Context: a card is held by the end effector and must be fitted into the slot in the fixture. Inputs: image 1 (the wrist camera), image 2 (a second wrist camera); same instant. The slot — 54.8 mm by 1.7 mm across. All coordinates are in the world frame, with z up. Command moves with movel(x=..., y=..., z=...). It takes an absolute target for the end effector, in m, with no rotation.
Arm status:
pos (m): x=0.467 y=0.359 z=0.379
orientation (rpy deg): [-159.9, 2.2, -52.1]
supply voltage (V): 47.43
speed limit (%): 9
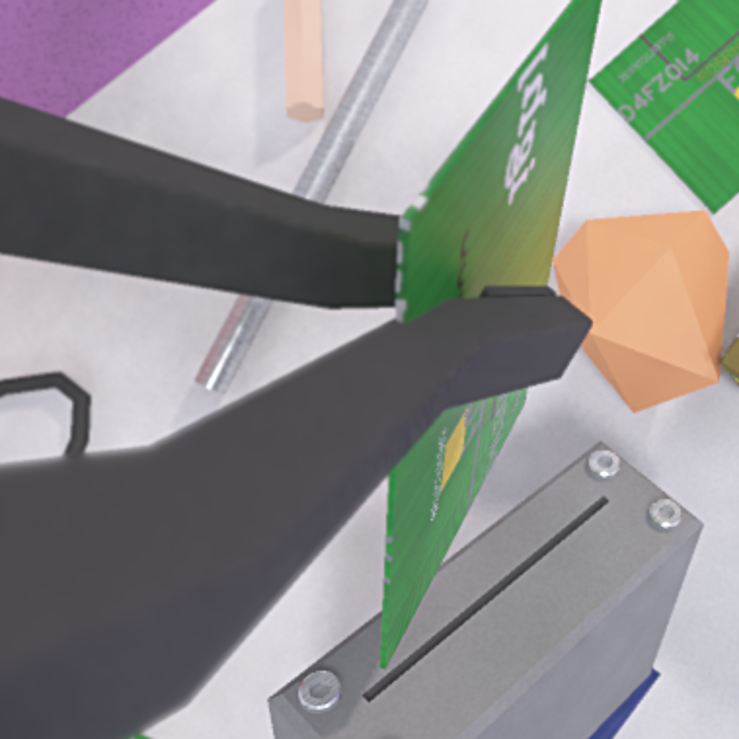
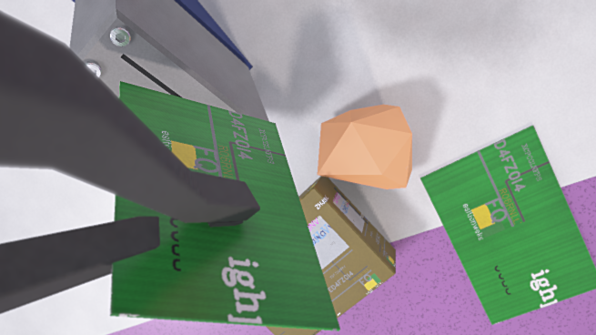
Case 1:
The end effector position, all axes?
x=0.467 y=0.359 z=0.379
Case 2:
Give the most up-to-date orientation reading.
[-159.9, 2.2, -52.1]
